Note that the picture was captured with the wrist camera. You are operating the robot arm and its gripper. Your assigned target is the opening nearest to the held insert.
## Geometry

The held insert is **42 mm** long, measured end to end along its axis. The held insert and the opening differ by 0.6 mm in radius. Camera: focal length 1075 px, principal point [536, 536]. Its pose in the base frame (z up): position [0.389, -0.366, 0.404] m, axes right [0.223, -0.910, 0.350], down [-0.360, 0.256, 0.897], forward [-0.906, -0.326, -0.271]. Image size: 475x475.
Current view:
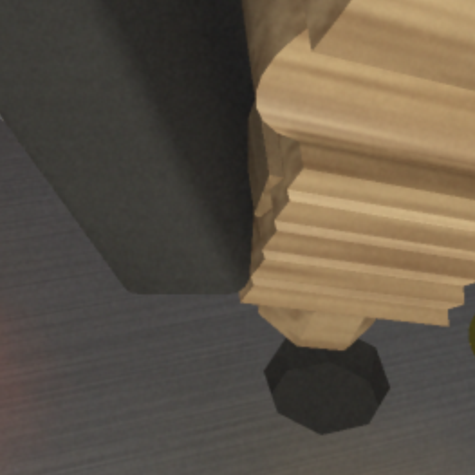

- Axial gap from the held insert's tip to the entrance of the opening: 1.34 cm
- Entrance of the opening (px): [327, 379]
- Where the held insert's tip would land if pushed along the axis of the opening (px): [307, 383]
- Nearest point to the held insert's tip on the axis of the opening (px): [335, 297]
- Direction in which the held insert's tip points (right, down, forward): [-0.46, 0.42, 0.78]
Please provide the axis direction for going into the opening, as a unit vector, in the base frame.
[-1.00, 0.00, 0.00]
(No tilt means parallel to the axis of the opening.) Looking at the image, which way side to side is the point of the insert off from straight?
Left
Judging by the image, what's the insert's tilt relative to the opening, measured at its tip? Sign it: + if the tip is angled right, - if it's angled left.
-15°
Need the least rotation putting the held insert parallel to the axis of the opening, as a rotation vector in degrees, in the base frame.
[0, 0, 16]
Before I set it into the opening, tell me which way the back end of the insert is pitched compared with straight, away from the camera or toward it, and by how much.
Away from the camera by 6°
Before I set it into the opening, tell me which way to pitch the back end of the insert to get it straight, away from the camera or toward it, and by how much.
Toward the camera by 6°
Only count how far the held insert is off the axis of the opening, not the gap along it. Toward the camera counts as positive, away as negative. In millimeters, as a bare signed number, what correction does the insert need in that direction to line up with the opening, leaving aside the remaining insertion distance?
-0.6
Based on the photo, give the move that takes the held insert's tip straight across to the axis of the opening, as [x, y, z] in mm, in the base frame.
[0.0, -1.9, 0.1]
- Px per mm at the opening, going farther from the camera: 9.5
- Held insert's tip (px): [312, 301]
